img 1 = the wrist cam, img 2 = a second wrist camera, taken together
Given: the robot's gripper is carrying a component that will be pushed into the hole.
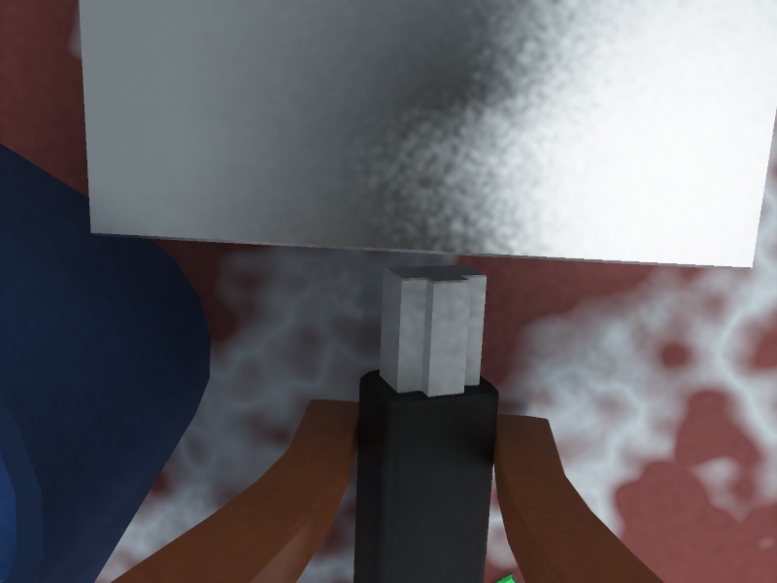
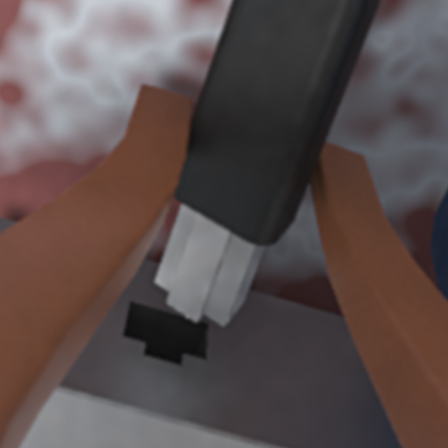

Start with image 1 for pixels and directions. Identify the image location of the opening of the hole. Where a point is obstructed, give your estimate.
(460, 234)

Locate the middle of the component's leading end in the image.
(434, 271)

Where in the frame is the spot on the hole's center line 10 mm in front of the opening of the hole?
(455, 313)

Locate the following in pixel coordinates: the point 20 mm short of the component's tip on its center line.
(426, 416)

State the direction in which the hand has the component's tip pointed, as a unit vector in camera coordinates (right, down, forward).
[0.04, -0.97, -0.24]

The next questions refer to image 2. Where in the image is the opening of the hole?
(167, 329)

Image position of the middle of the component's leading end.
(198, 294)

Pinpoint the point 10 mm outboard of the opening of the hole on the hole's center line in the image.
(188, 271)

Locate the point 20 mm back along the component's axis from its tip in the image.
(242, 174)

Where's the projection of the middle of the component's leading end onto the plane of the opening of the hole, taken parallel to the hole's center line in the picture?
(187, 323)

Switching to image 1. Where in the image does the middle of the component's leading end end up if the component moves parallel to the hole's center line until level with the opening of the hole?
(436, 230)

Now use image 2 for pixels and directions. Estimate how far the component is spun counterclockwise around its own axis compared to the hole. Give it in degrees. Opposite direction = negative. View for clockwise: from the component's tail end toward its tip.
-25

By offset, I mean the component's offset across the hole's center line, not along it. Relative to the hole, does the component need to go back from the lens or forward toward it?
Forward toward the lens, 3 mm.

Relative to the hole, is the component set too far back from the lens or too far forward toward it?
Too far back from the lens, 3 mm.

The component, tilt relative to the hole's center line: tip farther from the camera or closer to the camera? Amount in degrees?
1 degree closer

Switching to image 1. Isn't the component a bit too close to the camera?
No

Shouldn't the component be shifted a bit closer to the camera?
Yes
